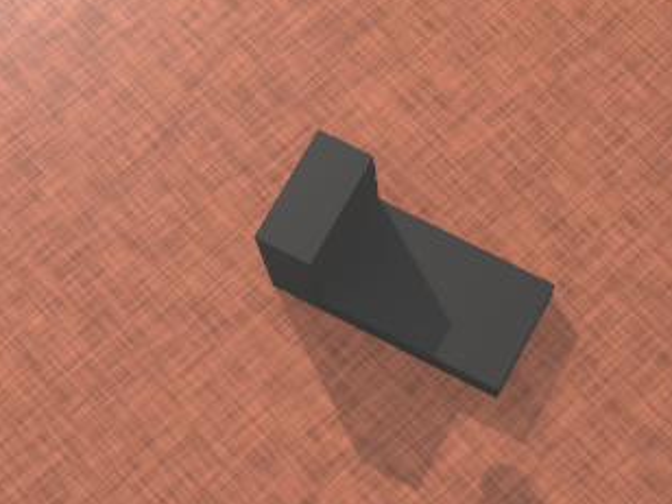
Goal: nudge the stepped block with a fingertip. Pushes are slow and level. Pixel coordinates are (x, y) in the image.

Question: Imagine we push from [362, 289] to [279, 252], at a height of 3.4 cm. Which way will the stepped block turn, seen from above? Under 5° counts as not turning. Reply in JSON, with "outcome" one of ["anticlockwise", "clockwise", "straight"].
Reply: {"outcome": "clockwise"}
